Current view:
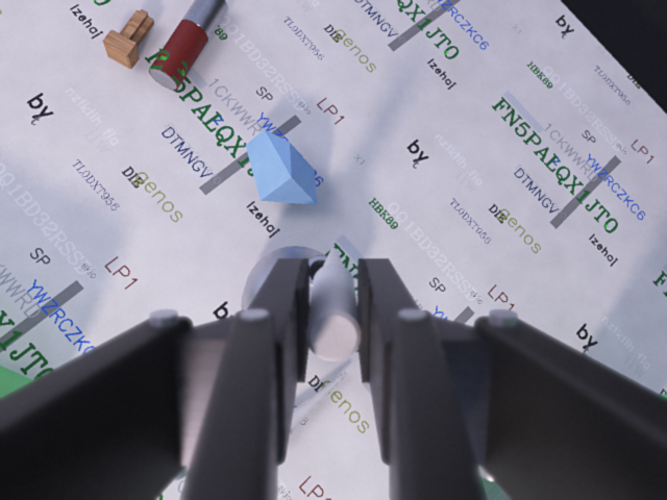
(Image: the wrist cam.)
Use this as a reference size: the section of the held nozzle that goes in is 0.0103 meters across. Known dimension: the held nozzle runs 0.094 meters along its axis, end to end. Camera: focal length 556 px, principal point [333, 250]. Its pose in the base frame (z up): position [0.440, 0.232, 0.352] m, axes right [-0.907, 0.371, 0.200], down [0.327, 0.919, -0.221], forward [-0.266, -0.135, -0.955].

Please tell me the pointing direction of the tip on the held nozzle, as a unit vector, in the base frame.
[-0.33, -0.33, -0.88]
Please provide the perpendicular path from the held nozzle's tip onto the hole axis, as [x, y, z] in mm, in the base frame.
[1.4, 3.4, 0.0]
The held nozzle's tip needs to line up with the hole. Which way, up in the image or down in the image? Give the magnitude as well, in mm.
3.7 mm down
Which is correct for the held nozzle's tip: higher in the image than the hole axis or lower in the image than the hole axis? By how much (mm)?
3.7 mm higher
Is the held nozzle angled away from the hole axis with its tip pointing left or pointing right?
right
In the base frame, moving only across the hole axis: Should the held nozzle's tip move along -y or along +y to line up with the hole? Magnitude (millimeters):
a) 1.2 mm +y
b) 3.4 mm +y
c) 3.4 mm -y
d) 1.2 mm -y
b
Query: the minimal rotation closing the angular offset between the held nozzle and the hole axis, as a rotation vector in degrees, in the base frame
[20, -20, 0]
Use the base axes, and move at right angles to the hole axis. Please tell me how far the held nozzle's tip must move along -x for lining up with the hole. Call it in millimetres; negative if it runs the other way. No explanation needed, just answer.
-1.4
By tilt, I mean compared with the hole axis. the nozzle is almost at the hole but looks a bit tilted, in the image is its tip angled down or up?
its tip is angled up.
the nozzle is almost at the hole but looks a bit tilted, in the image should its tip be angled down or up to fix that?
its tip should be angled down.
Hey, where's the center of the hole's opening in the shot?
[321, 271]
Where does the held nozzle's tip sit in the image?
[333, 250]
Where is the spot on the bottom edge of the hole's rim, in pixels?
[321, 284]
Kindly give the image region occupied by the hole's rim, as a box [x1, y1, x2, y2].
[308, 259, 333, 284]
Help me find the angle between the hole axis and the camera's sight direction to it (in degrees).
14.8
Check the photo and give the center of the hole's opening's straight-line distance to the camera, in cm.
24.6 cm
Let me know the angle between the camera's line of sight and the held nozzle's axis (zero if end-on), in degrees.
12.4
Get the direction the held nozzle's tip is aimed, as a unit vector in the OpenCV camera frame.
[0.00, -0.22, 0.98]
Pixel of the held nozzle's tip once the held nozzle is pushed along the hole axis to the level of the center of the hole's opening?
[321, 263]
